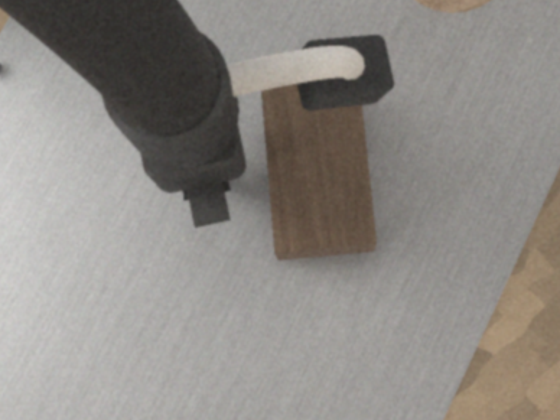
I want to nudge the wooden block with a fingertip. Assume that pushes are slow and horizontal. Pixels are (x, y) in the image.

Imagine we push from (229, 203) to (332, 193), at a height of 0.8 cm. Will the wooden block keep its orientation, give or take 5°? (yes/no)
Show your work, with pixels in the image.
In the image, it goes mostly right.
The center of mass is at (318, 170).
The push's line passes below the center of mass.
Pushing right, below the center of mass, turns it counterclockwise.
Answer: no
